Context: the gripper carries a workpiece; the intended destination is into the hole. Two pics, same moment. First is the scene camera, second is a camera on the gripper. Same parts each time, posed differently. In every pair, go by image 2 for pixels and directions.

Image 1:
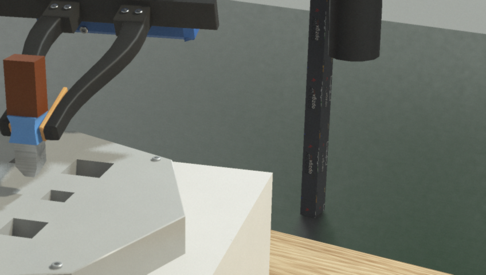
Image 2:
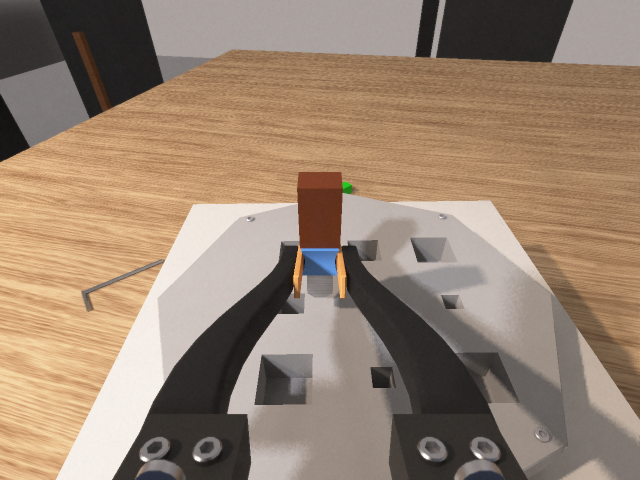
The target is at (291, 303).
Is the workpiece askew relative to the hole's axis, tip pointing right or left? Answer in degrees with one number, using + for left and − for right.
+1
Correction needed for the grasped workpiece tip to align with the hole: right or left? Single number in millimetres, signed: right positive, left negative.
-13.9
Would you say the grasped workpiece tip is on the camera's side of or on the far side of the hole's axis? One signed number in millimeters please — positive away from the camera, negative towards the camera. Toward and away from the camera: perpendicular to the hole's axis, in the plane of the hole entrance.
-2.7
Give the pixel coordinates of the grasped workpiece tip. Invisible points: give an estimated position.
(319, 293)

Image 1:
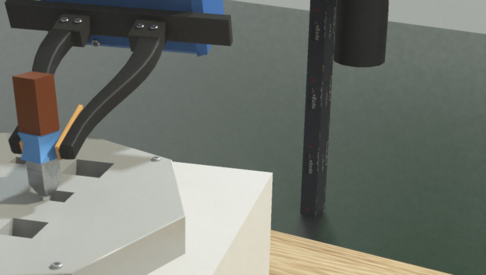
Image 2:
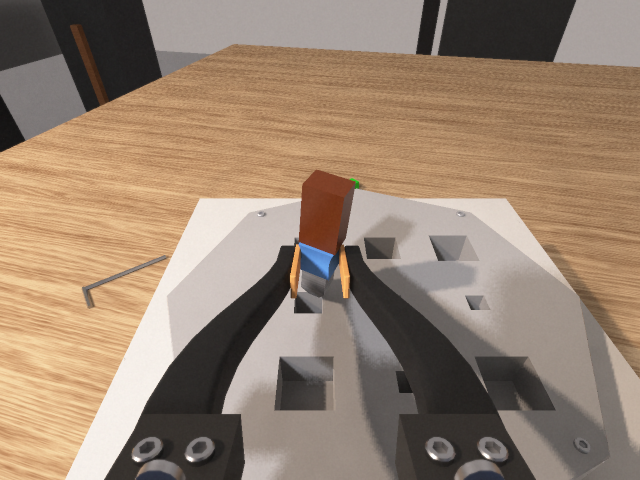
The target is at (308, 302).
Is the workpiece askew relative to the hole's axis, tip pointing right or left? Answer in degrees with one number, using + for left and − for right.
+5
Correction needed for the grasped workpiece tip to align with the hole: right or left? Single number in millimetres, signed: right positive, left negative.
-3.7
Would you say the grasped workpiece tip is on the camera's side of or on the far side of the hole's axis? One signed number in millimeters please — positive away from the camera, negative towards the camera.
+4.5
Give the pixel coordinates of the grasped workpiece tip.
(316, 291)

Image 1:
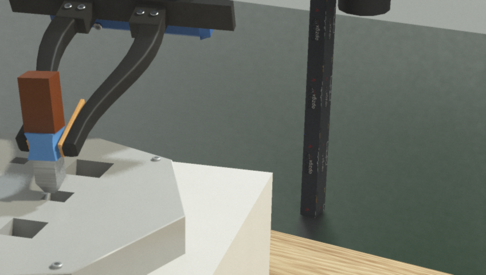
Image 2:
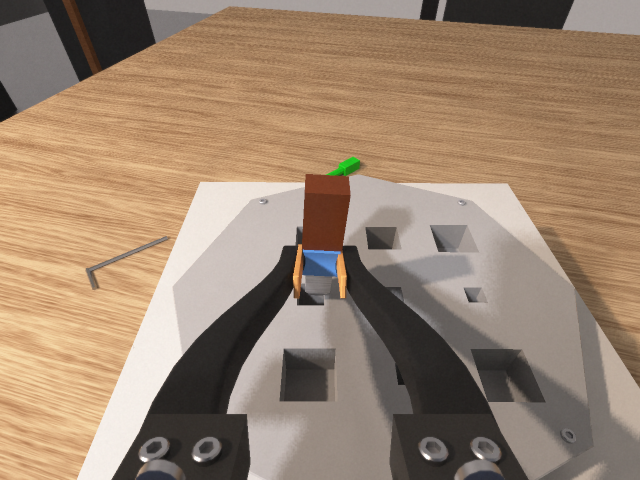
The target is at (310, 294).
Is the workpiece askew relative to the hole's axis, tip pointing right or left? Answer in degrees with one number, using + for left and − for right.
+4
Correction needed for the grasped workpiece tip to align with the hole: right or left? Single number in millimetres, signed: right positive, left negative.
-2.7
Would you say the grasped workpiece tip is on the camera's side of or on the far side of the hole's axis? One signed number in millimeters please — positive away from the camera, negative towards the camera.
0.0
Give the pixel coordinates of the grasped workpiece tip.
(316, 291)

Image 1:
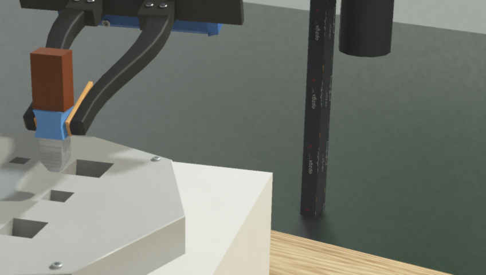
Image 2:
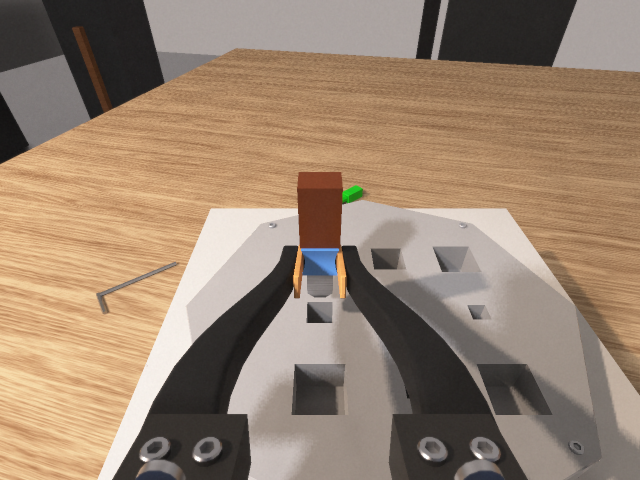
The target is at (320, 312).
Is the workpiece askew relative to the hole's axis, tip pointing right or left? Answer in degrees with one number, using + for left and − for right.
0
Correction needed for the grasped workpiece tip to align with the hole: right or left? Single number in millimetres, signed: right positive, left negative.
0.0
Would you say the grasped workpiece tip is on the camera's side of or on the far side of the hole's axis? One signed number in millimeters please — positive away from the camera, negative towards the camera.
0.0
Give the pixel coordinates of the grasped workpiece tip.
(320, 293)

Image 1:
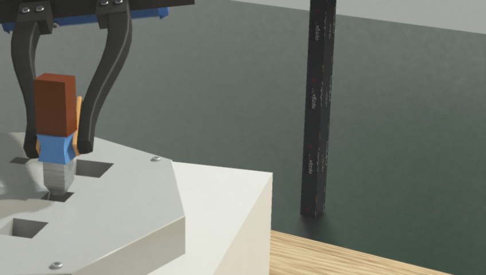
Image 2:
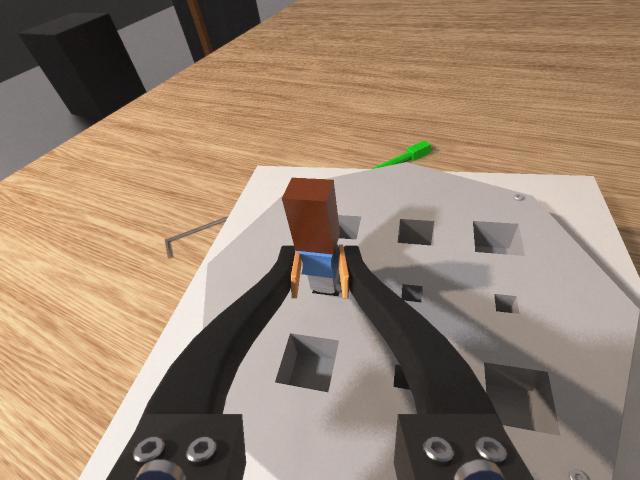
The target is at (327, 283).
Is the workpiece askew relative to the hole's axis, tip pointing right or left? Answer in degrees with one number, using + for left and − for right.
0
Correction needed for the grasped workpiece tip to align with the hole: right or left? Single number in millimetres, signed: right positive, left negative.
+0.9
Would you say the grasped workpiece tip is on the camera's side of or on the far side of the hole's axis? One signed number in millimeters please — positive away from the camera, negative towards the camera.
-2.8
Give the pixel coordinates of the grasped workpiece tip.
(326, 288)

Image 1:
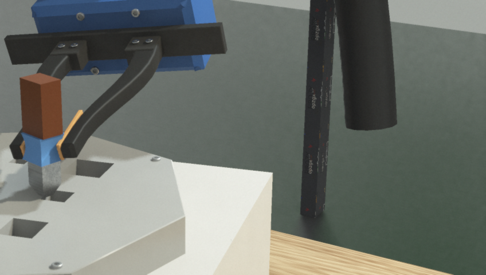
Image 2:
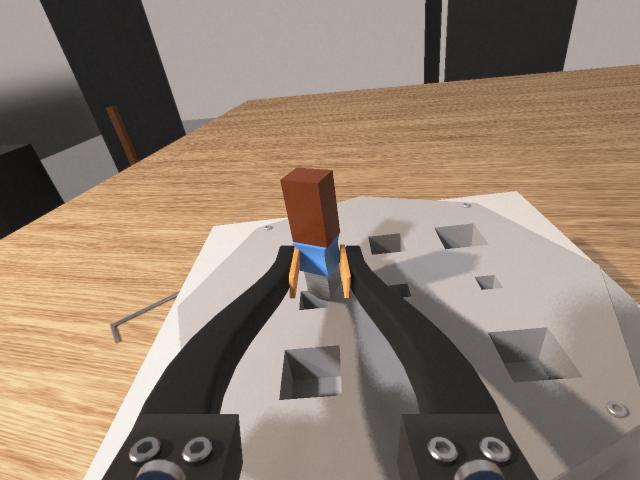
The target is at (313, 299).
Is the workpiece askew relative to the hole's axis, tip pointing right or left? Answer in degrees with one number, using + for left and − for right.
0
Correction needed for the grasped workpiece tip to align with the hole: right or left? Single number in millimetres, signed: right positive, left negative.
-6.0
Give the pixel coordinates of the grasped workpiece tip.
(326, 296)
